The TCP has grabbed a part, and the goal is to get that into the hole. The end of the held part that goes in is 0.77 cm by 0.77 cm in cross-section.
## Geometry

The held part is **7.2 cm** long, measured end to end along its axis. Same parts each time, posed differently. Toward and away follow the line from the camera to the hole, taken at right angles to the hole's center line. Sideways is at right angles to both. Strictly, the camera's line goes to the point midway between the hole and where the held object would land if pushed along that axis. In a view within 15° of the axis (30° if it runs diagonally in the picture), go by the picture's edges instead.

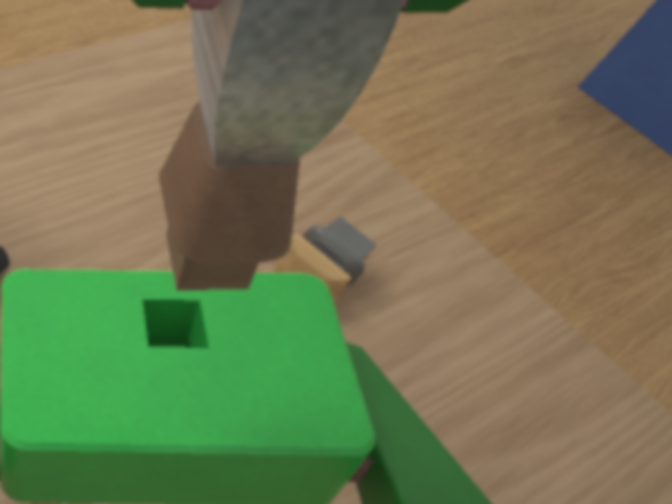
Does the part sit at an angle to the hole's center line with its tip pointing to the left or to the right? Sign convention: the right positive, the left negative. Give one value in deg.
0

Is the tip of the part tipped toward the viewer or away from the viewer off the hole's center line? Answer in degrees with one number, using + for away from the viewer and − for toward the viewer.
1
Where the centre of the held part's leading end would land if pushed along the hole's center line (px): [169, 378]

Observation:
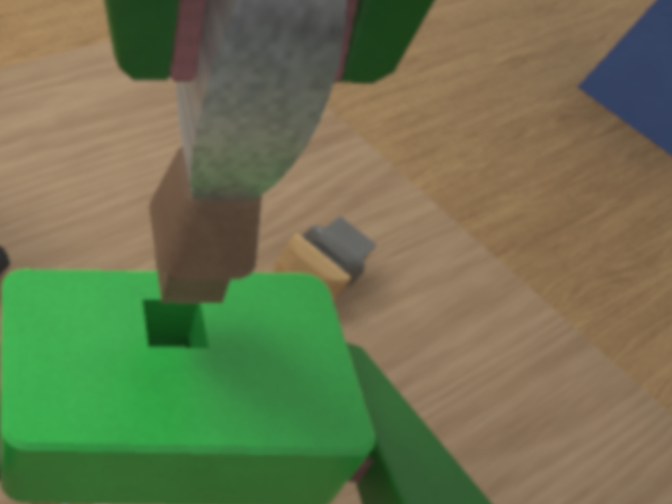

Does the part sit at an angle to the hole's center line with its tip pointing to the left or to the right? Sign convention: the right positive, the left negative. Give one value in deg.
0

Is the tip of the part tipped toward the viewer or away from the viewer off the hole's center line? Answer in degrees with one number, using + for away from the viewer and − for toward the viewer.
0
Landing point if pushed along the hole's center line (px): [174, 322]

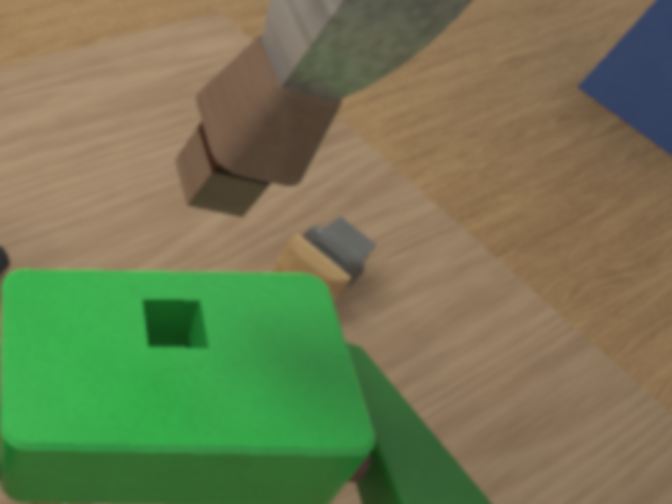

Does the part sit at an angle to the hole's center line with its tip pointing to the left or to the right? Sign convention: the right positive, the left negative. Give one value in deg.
-18
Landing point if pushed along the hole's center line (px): [177, 294]
